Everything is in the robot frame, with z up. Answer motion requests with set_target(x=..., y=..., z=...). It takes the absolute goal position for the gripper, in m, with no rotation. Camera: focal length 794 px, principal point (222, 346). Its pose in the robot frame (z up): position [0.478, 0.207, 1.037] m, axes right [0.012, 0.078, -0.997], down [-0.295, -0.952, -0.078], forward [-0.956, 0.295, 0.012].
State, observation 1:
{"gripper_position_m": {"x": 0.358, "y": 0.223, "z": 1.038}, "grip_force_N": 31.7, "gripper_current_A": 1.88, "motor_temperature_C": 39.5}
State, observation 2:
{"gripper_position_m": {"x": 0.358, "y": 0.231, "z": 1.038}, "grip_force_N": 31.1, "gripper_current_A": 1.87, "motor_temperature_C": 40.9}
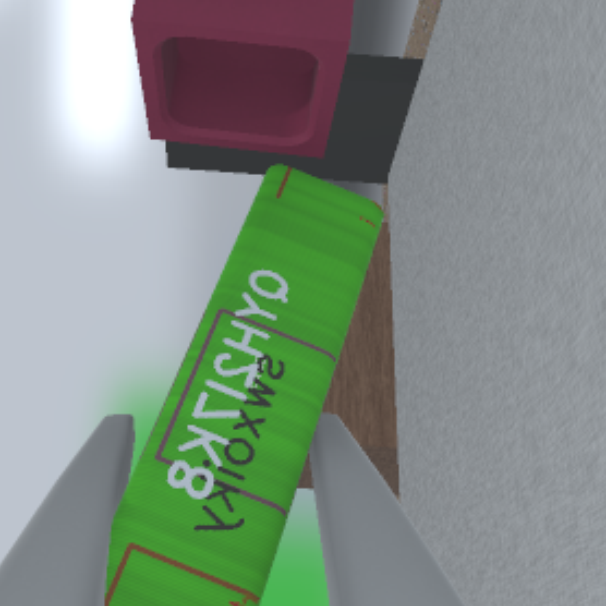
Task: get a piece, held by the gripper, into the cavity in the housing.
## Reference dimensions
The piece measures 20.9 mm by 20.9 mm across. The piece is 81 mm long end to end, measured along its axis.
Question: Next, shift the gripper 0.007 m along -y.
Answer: set_target(x=0.358, y=0.224, z=1.038)
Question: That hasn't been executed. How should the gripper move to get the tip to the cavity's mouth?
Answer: set_target(x=0.377, y=0.241, z=1.053)
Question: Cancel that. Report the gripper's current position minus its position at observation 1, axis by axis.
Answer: {"x": 0.000, "y": 0.008, "z": 0.000}
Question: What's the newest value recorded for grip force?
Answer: 31.1 N
